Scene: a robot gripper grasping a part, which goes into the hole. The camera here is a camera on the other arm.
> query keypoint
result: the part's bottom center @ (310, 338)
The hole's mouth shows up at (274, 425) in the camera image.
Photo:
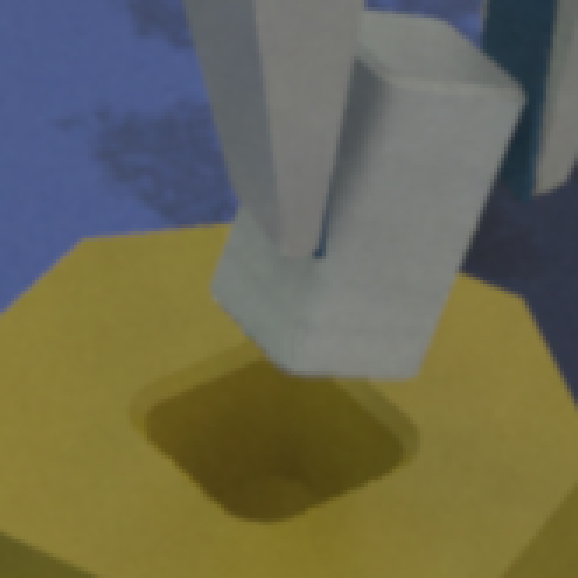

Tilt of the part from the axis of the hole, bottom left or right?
Left

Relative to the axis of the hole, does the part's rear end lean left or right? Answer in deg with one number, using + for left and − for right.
-14

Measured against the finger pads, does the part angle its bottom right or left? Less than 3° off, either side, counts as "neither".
Left

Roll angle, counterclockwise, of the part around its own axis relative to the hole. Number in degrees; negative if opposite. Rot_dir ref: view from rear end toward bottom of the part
-10

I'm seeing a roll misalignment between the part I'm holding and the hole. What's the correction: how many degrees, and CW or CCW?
10° CCW

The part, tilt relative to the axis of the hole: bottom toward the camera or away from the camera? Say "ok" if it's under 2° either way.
Toward

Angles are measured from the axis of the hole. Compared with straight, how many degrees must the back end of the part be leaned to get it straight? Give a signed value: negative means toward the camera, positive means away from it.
-15°

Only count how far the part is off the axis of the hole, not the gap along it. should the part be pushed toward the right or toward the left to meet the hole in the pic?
toward the left

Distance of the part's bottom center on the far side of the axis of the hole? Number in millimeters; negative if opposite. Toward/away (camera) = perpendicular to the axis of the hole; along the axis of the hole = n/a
-0.1

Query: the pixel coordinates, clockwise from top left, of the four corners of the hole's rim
(125, 404), (294, 332), (424, 446), (253, 524)

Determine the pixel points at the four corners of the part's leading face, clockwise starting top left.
(209, 295), (335, 303), (412, 381), (284, 374)

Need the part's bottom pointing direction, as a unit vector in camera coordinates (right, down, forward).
[-0.32, 0.88, 0.34]

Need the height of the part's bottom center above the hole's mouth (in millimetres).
10.5 mm

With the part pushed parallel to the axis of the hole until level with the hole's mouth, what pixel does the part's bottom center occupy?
(302, 428)
